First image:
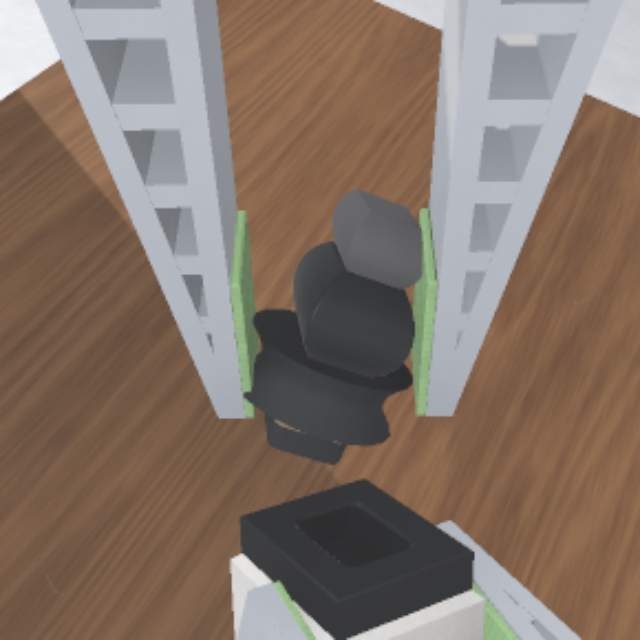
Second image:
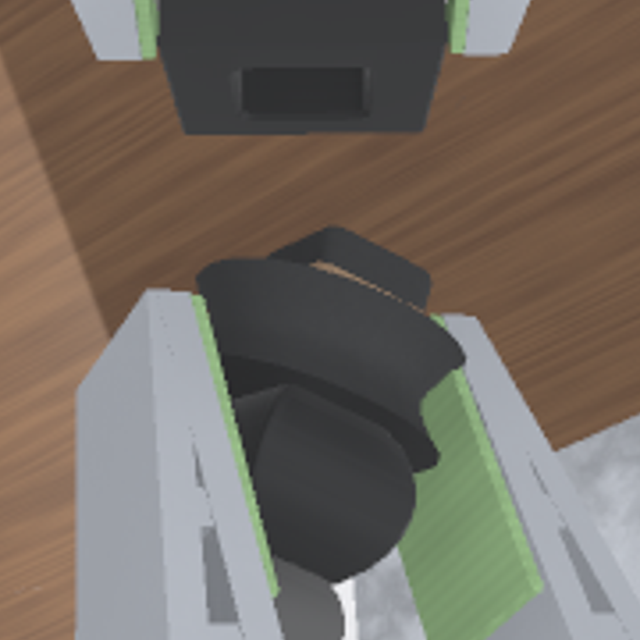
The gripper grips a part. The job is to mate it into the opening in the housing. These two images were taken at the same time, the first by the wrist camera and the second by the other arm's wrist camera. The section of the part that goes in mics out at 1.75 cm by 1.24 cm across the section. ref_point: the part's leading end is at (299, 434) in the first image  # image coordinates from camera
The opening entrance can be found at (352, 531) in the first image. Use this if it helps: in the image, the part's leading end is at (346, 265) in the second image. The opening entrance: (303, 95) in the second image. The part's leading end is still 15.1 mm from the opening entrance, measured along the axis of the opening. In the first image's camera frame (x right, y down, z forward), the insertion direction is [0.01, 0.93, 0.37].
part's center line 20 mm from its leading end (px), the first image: (342, 326)
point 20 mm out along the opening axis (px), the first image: (352, 421)
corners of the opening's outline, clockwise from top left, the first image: (292, 520), (354, 500), (415, 543), (350, 567)
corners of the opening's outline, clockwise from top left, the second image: (234, 70), (370, 68), (364, 118), (242, 119)
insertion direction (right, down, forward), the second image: [-0.01, -0.94, 0.35]
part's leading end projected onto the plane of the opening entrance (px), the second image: (343, 120)
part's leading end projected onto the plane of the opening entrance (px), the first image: (301, 514)
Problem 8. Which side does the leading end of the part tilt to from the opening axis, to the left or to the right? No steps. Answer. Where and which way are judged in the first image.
left
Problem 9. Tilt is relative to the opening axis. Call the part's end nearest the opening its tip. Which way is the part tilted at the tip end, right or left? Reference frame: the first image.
Left
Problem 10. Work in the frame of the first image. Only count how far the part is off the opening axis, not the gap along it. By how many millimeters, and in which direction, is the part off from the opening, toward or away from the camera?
6 mm away from the camera
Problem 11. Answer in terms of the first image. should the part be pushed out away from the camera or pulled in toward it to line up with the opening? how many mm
pulled in toward the camera, 6 mm
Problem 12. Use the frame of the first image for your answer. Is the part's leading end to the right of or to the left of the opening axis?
left
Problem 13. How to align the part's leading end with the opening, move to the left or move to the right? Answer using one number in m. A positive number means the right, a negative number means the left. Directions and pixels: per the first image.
0.009
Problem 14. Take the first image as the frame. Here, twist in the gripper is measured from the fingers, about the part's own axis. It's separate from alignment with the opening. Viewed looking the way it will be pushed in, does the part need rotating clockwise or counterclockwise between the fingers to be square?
clockwise
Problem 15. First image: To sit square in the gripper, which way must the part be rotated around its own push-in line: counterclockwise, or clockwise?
It must be rotated clockwise, by 6.6 degrees.
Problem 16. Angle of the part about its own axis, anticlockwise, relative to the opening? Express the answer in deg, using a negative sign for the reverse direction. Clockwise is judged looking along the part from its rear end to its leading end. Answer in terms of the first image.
-25.9
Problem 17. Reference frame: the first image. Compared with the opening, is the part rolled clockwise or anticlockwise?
clockwise
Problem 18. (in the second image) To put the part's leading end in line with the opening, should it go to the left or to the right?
left
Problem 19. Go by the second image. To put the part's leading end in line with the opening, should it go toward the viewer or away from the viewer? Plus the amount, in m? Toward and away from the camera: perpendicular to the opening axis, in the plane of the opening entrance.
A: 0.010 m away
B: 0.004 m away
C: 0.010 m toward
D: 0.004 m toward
C
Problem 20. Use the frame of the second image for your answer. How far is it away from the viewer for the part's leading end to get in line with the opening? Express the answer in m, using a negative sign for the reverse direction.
-0.010
